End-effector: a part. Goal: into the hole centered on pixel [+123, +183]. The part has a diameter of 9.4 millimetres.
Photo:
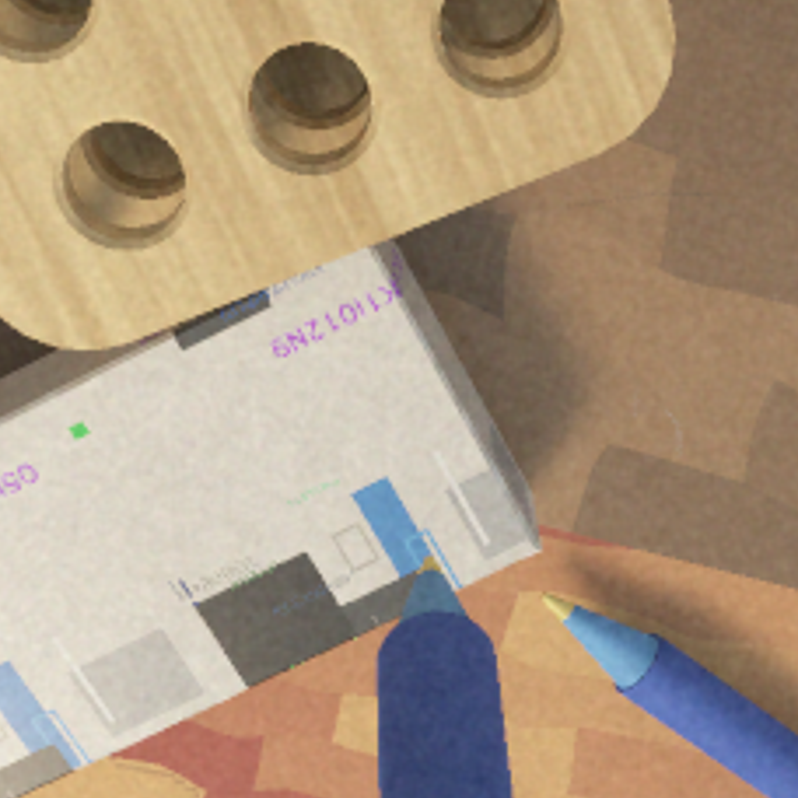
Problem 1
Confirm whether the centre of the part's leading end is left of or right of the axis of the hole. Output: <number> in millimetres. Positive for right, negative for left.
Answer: 33

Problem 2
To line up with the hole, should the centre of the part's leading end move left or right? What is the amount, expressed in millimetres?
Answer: Left, 33 mm

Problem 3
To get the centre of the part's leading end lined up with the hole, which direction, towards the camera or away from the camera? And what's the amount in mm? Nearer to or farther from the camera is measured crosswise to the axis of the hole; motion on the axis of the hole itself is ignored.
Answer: Towards, 16 mm

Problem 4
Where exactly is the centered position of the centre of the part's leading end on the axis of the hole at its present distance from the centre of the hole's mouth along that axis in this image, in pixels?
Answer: [60, 318]

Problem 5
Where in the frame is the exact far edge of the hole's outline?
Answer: [115, 241]

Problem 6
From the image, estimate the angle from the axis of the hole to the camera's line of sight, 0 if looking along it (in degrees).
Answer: 17°

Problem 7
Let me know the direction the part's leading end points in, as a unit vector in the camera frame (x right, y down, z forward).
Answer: [-0.08, -0.47, 0.88]

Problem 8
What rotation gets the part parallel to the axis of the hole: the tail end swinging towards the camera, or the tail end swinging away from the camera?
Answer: Towards

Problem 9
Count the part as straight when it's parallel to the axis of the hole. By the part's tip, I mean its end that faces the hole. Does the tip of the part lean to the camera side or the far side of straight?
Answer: It leans to the camera side, by 3°.

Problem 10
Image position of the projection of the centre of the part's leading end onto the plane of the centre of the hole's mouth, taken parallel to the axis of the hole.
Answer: [421, 389]

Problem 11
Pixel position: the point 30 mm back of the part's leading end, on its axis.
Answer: [443, 763]

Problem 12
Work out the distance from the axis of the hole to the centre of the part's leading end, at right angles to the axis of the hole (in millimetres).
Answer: 36 mm
